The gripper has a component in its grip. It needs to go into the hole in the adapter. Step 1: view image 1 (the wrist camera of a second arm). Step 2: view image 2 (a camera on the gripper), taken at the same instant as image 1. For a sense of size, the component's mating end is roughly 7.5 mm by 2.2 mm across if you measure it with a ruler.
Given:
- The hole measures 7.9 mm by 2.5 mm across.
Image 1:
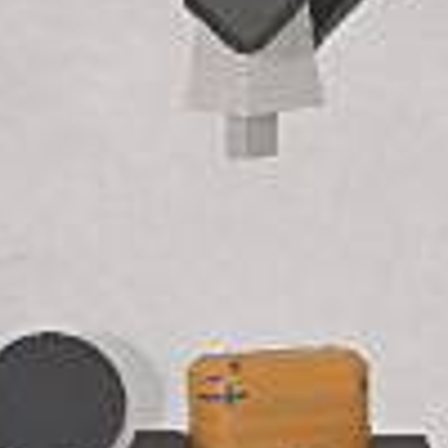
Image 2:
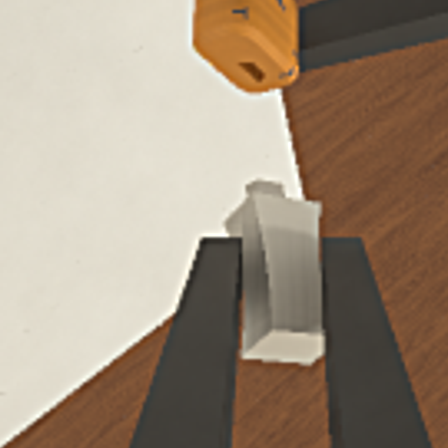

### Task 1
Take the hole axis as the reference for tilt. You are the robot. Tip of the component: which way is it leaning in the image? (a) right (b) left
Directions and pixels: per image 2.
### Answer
b
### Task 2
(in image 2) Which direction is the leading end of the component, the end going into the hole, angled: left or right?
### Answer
left
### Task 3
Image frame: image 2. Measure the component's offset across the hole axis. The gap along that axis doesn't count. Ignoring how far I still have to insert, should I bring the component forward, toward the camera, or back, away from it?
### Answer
I should bring it back.
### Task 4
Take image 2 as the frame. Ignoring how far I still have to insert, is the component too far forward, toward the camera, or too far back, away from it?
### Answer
It's too far forward.
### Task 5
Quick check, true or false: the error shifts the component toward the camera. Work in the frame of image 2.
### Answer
True
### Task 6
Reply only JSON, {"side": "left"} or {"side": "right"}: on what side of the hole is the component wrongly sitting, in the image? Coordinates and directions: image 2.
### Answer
{"side": "right"}
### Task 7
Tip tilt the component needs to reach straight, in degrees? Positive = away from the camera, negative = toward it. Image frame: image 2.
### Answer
-3.7°
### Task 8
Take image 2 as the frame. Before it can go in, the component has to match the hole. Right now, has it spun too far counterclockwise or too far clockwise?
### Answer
counterclockwise
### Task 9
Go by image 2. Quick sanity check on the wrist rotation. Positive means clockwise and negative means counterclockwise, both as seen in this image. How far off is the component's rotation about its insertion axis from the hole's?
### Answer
-31.1°
